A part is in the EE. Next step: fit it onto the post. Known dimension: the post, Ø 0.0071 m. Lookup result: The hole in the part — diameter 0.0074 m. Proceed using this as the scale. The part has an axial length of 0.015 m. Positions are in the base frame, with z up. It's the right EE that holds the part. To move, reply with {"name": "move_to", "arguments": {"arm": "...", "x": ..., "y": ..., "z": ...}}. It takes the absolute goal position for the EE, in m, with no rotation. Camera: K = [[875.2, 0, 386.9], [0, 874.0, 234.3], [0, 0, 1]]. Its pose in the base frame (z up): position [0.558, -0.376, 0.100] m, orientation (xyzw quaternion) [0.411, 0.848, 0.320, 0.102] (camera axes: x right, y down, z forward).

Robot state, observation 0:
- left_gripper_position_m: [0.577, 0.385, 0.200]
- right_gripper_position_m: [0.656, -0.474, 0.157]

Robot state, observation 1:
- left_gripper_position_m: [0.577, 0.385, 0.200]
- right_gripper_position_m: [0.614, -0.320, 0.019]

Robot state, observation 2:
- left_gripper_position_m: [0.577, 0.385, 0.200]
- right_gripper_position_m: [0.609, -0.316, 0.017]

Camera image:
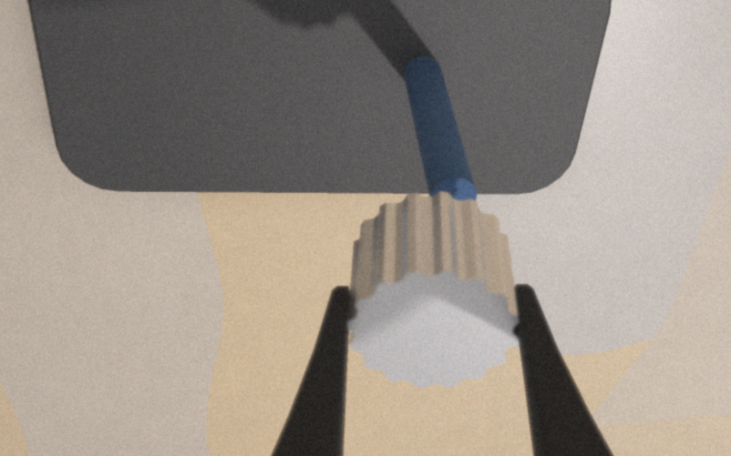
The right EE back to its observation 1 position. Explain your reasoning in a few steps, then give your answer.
Now at [0.609, -0.316, 0.017]
Move by [0.005, -0.004, 0.002]
x: 0.609 + 0.005 = 0.614
y: -0.316 - 0.004 = -0.320
z: 0.017 + 0.002 = 0.019
Answer: {"name": "move_to", "arguments": {"arm": "right", "x": 0.614, "y": -0.320, "z": 0.019}}
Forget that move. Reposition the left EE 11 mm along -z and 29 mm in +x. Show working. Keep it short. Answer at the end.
Now at [0.577, 0.385, 0.200]
Move by [0.029, 0.000, -0.011]
x: 0.577 + 0.029 = 0.606
y: 0.385 + 0.000 = 0.385
z: 0.200 - 0.011 = 0.189
Answer: {"name": "move_to", "arguments": {"arm": "left", "x": 0.606, "y": 0.385, "z": 0.189}}
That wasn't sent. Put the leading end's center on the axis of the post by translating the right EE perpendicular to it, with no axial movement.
{"name": "move_to", "arguments": {"arm": "right", "x": 0.606, "y": -0.312, "z": 0.017}}
